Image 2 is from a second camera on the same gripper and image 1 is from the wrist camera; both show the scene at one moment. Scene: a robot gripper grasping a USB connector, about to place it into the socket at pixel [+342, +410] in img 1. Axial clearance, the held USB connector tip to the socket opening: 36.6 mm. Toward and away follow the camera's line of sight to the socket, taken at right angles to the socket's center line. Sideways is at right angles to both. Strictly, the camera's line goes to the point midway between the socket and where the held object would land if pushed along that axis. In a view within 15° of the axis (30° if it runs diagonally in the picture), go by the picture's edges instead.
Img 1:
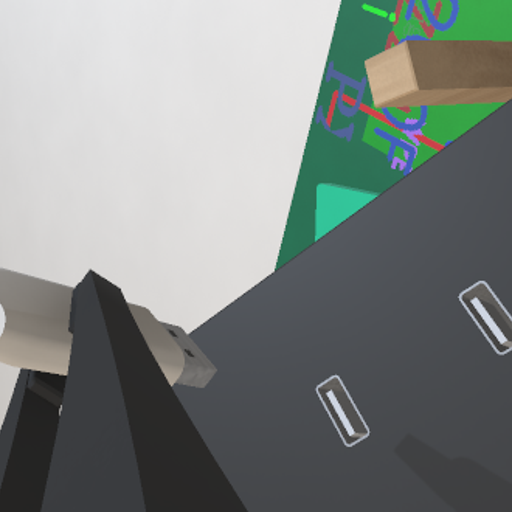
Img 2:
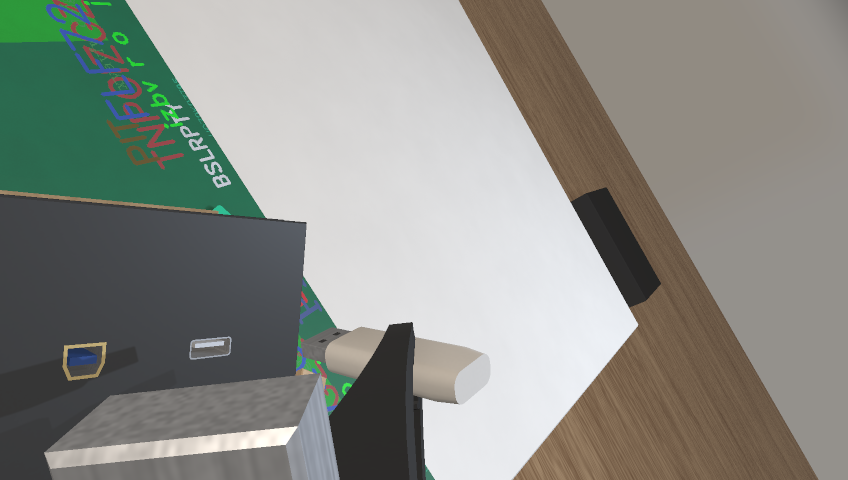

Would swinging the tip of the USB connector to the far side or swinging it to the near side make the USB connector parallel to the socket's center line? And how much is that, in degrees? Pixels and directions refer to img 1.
Far side, 2 degrees
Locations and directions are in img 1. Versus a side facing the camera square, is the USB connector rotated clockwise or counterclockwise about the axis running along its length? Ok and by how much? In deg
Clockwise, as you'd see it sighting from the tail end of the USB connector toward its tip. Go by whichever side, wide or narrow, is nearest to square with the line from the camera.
Clockwise, 32 degrees
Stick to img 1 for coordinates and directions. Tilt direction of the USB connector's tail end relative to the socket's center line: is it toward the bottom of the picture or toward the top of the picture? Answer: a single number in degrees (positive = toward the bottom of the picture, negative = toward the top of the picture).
-1
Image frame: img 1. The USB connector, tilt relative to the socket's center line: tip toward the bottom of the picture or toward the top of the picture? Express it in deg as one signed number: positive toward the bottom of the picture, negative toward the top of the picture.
1
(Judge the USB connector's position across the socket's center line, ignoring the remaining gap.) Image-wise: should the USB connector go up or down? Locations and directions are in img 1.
Down
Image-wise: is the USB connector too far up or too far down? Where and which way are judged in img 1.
Too far up
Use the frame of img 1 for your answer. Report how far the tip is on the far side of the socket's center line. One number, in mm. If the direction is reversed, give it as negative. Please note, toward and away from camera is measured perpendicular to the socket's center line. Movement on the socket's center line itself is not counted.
13.3
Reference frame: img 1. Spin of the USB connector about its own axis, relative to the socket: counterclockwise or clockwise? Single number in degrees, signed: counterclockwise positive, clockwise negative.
17
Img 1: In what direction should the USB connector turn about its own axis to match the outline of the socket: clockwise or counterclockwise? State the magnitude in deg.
Clockwise, 17 degrees
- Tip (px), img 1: (192,356)
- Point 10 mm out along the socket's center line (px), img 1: (320,407)
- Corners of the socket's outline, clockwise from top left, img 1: (317,388), (336,376), (368,433), (348,445)
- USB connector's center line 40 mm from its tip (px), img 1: (39,322)
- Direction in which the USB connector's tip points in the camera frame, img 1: [0.67, 0.31, 0.68]
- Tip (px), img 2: (317,341)
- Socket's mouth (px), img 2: (210,347)
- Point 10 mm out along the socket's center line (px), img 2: (227,354)
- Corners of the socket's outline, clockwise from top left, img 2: (191,341), (230,337), (229,353), (190,358)
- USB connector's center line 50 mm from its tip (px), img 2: (462,375)
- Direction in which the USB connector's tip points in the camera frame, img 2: [-0.78, -0.04, 0.63]
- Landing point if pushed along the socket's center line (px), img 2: (248,322)
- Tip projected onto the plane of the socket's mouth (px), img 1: (286,374)
